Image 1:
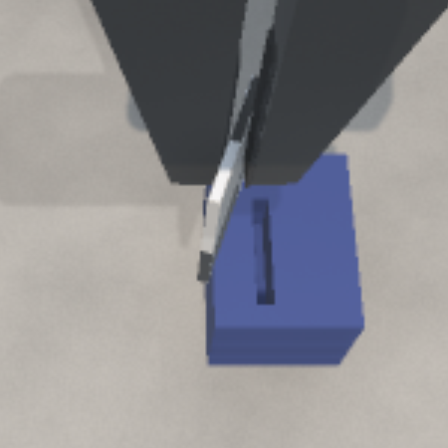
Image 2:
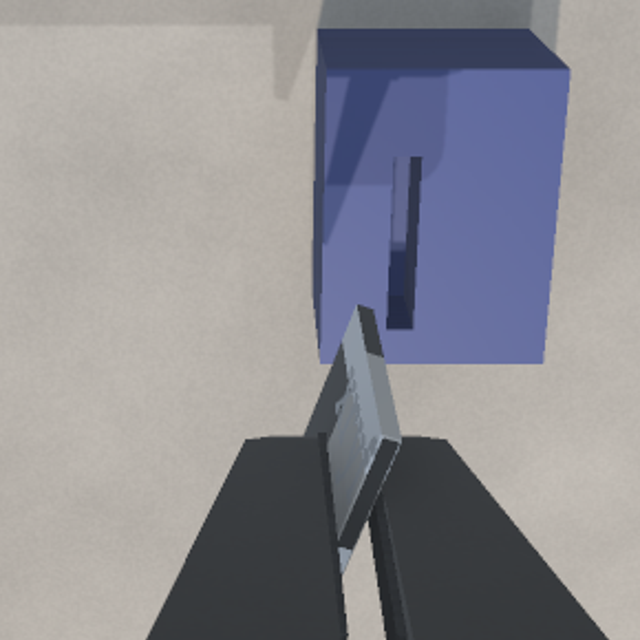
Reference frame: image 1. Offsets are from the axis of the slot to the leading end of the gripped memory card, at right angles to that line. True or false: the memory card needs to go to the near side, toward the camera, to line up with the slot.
False
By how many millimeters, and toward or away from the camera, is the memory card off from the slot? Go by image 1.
10.8 mm toward the camera.
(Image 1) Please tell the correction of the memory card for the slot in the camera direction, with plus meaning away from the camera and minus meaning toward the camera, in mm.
+10.8 mm
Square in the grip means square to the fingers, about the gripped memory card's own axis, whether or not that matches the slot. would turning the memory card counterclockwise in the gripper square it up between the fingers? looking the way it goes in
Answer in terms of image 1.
yes
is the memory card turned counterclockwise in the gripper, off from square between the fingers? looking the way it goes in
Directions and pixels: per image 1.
no
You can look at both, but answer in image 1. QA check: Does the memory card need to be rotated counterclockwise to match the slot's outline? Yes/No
Yes
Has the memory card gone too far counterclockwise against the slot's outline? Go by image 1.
No
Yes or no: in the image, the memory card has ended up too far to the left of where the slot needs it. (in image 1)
Yes
